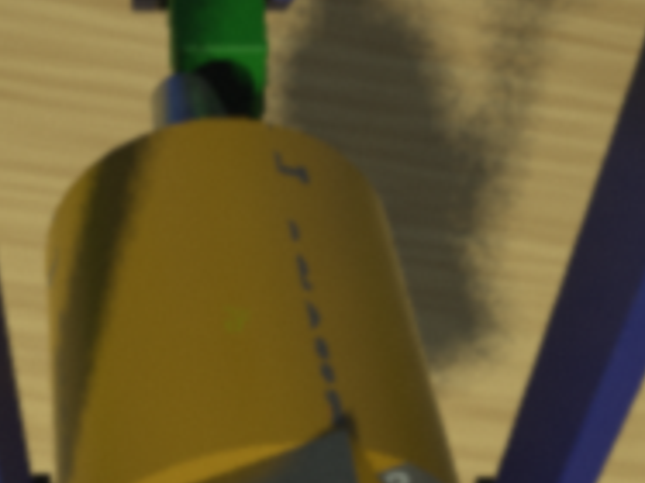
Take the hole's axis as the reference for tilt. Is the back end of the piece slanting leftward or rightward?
It slants rightward.

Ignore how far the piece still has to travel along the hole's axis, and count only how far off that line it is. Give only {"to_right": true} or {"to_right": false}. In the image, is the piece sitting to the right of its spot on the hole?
{"to_right": false}

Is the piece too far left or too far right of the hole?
left

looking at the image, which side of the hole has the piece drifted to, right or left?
left

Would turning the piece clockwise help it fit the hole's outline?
Yes.

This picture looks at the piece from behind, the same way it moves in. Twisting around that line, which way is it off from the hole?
Counterclockwise.
